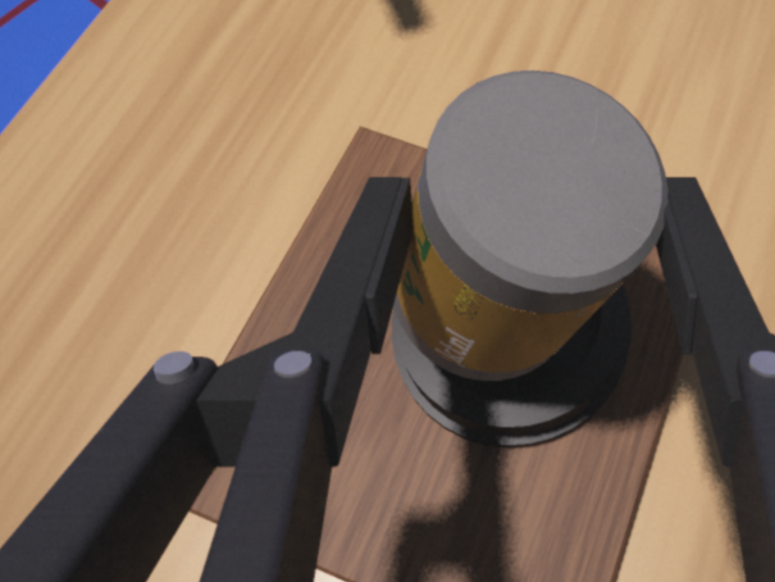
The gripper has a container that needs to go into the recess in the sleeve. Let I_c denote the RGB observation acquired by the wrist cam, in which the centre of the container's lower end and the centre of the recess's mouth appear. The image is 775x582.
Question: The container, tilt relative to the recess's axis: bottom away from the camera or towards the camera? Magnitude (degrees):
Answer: Away, 3°
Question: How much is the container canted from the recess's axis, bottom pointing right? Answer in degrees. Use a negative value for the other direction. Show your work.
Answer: Bottom at x=485, y=290
50 mm back along its center line: x=537, y=197
If it were straight, that would be at x=470, y=190
The difference has a component of 66.6 px right
At about 5.44 px/mm, that's 66.6 / 5.44 = 12.2 mm
Its top leans asin(12.2 / 50) = 14° that way, so its bottom points left
=> -14
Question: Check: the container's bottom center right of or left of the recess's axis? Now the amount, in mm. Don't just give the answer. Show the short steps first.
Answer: Bottom at x=485, y=290, recess at x=510, y=307
Gap along the axis ≈ 15.5 mm
Pushed straight in, it lands at x=488, y=312
Its miss has a component of 22.5 px left
Scale that way ≈ 3.96 px/mm
Offset = 22.5 / 3.96 = 5.7 mm
=> Left, 5.7 mm
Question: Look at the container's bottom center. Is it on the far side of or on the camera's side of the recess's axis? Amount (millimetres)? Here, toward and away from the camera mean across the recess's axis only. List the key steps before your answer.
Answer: Bottom at x=485, y=290, recess at x=510, y=307
Gap along the axis ≈ 15.5 mm
Pushed straight in, it lands at x=488, y=312
Its miss has a component of 2.5 px towards the camera
Scale that way ≈ 3.76 px/mm
Offset = 2.5 / 3.76 = 0.7 mm
=> Camera's side, 0.7 mm
